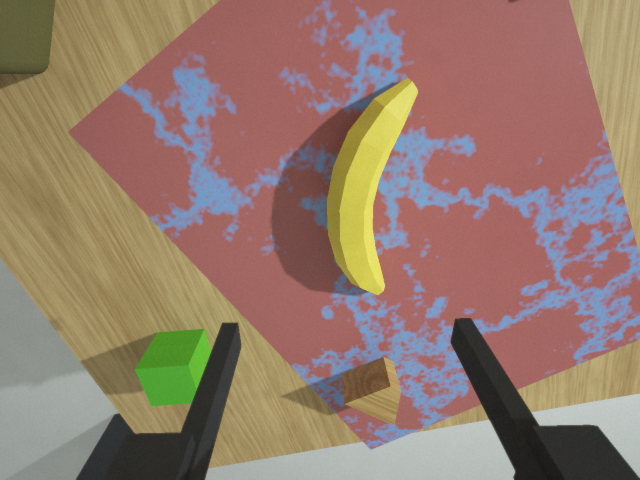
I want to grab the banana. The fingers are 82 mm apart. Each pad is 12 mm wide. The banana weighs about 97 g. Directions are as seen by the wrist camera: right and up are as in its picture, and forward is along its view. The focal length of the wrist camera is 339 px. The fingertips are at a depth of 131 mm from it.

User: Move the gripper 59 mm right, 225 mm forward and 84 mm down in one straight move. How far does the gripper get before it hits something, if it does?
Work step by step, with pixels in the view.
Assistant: Path of the gripper's tip: [346, 331] to [385, 354]
Height above the table: 150 mm to -15 mm
After 225 mm, a finger hits the table at [425, 356].
Answer: About 225 mm
